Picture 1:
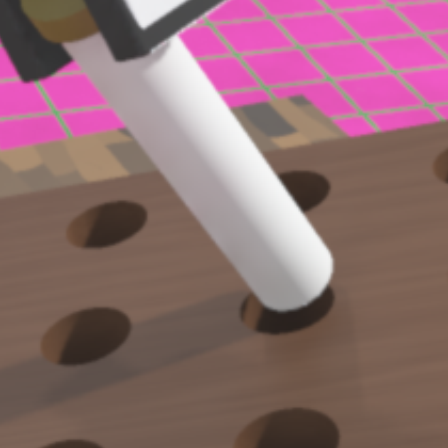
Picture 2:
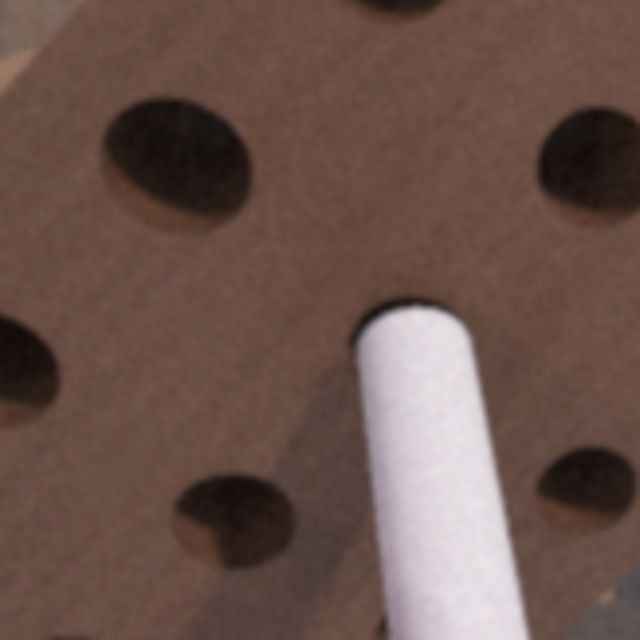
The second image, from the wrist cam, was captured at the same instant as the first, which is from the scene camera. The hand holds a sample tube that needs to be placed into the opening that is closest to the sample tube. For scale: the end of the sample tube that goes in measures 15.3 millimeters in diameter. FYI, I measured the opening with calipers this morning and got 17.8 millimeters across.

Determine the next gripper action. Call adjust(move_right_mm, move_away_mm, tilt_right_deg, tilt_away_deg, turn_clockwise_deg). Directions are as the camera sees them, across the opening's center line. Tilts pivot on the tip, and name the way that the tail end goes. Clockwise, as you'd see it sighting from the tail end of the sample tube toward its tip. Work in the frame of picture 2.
adjust(-0.7, 3.1, 0, -21, 0)
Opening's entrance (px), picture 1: (286, 304)
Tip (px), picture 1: (295, 277)
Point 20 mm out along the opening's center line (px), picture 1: (264, 214)
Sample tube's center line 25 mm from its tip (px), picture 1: (236, 197)
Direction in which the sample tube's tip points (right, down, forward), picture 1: [0.47, 0.62, 0.63]
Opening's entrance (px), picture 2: (410, 351)
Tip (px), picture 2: (414, 344)
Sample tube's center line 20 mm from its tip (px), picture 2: (430, 452)
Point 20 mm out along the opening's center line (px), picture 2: (419, 416)
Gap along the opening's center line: 4.2 mm
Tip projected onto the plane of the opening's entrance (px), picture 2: (412, 332)
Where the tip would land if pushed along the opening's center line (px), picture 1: (300, 296)
